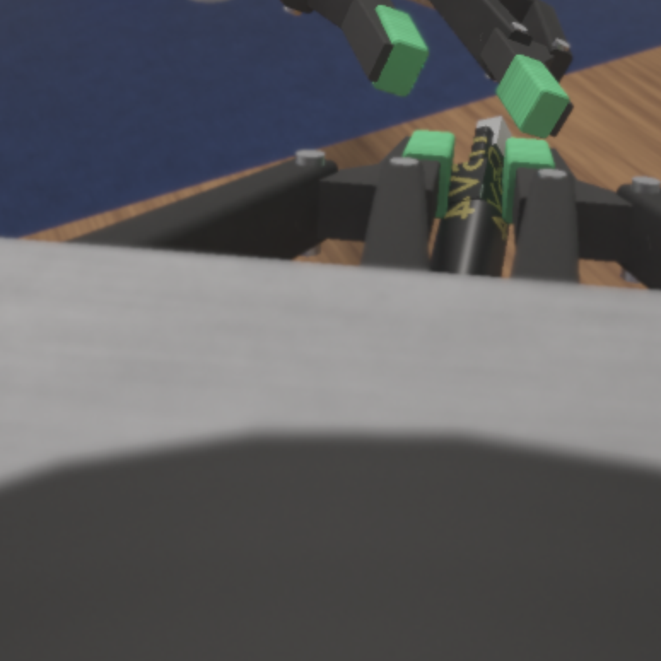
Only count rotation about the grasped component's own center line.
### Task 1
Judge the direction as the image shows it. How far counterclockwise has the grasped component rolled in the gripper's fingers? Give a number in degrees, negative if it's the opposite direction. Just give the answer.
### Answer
27
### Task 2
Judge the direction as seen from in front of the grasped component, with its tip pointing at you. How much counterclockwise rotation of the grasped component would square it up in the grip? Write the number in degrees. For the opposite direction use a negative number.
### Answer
27
